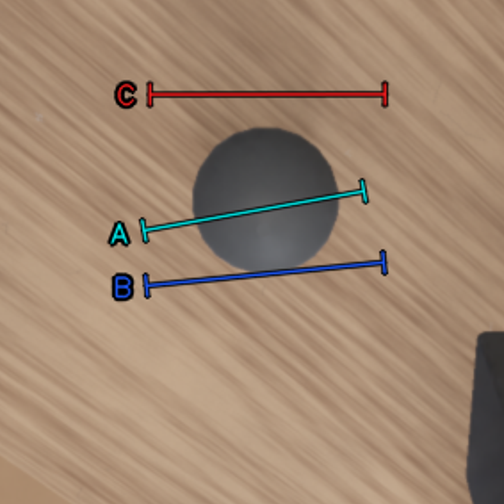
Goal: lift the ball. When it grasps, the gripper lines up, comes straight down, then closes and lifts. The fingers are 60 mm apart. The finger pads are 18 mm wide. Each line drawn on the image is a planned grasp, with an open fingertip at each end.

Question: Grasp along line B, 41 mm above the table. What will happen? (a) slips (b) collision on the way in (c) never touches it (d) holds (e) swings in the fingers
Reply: c
